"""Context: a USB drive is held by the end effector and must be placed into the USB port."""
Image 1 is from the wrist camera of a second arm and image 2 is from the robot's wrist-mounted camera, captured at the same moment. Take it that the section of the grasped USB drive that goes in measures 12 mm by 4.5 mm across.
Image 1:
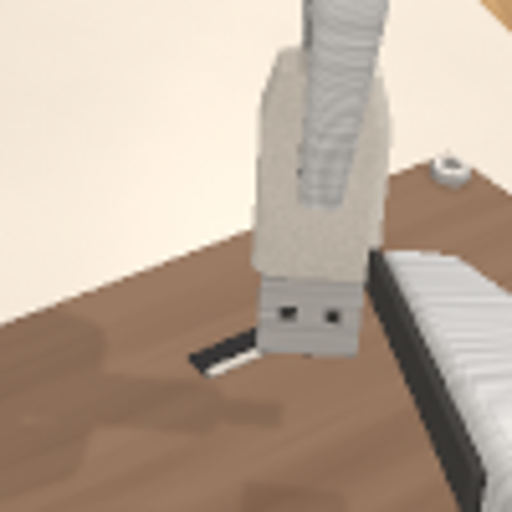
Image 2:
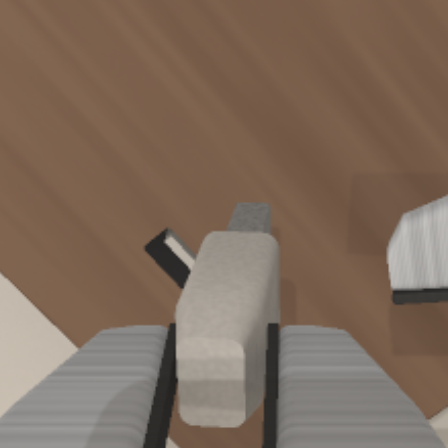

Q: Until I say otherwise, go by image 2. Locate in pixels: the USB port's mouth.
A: [185, 268]

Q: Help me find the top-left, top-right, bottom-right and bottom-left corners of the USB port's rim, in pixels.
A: [142, 247], [168, 226], [227, 288], [200, 309]

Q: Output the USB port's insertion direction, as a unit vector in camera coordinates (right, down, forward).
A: [0.00, -0.44, 0.90]

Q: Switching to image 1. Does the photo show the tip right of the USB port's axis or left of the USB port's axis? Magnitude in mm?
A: right, 8.7 mm

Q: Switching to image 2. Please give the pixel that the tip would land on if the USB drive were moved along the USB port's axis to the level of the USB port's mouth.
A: [256, 215]

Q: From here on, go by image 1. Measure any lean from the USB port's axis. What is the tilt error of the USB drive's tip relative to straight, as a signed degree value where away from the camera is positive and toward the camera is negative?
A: -5°

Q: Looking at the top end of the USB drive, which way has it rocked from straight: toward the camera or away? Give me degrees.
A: Away from the camera, 5°

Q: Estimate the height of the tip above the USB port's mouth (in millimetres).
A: 10.9 mm

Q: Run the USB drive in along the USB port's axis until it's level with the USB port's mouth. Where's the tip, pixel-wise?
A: [296, 411]

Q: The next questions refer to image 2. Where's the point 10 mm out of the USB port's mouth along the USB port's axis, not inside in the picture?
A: [179, 296]

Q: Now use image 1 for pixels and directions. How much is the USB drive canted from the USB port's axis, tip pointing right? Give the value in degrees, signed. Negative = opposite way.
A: 2

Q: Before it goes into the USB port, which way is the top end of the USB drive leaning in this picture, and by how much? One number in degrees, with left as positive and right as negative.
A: 2°

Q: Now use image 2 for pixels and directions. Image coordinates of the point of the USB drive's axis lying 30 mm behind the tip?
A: [220, 353]

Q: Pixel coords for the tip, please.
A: [254, 243]

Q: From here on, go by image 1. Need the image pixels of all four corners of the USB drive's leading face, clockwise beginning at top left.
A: [256, 331], [355, 337], [356, 358], [255, 352]

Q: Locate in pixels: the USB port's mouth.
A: [235, 351]

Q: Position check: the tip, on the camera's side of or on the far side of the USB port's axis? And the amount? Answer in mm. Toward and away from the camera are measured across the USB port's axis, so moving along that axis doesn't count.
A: camera's side, 10.0 mm

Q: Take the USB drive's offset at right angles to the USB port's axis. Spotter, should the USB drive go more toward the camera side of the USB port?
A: No

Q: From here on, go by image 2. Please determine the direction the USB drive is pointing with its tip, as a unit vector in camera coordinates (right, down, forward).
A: [0.10, -0.47, 0.88]

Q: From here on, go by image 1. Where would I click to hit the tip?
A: [306, 345]

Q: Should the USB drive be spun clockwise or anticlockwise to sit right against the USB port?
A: anticlockwise

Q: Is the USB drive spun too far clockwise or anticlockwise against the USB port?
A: clockwise

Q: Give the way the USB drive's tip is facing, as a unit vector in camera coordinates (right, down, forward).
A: [0.03, 0.86, 0.51]

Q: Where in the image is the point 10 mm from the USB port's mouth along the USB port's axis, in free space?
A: [241, 291]

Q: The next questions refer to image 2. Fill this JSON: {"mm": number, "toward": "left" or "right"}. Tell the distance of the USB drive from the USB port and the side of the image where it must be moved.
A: {"mm": 9.0, "toward": "left"}

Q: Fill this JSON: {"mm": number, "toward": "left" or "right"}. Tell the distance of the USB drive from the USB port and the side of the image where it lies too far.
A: {"mm": 9.0, "toward": "right"}
